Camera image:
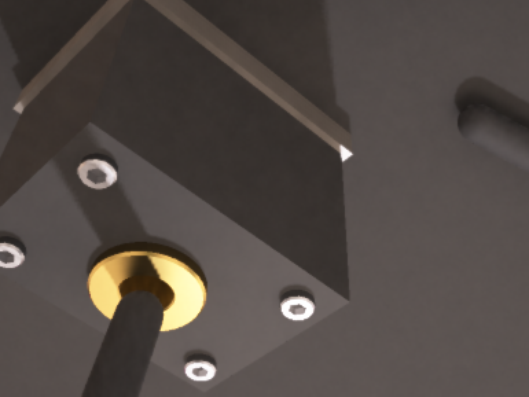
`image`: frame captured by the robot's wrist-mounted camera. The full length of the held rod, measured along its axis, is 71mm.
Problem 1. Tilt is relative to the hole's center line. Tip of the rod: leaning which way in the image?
Right
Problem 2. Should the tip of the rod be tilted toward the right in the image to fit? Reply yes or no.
no
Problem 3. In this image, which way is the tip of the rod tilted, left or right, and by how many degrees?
Right, 6.8 degrees
